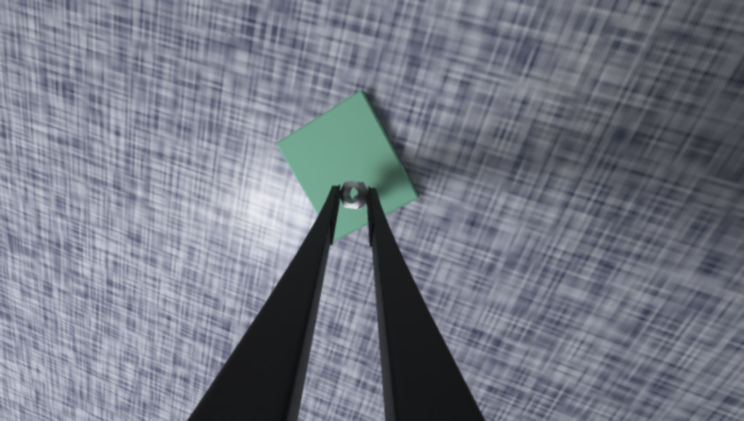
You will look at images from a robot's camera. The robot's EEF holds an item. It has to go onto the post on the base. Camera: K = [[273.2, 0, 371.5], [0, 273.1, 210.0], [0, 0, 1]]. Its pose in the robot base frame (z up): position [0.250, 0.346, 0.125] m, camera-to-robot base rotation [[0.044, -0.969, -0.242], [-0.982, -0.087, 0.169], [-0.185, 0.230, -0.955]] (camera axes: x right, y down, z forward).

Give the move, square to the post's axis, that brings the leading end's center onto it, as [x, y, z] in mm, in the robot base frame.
[-3.8, -0.1, 0.2]

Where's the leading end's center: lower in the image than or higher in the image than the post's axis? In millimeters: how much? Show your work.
Leading end at [357, 194], post at [358, 202]
Gap along the axis ≈ 3.1 mm
Pushed straight on, it lands at [358, 192]
Its miss has a component of 9.4 px up in the image
Scale that way ≈ 2.49 px/mm
Offset = 9.4 / 2.49 = 3.8 mm
Answer: 3.8 mm higher

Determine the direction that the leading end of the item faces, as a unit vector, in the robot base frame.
[-0.06, -0.27, -0.96]

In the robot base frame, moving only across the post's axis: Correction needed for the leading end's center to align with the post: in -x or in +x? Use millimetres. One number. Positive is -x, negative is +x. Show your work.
Move right ≈ -0.1 mm, along [0.05, -1.00, -0.08]
Move down in the image ≈ 3.8 mm, along [-1.00, -0.05, 0.04]
x: -0.1 × 0.05 + 3.8 × -1.0 = -3.8 mm
Answer: 3.8
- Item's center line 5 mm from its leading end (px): [350, 195]
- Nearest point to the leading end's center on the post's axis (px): [357, 203]
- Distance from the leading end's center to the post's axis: 3.8 mm
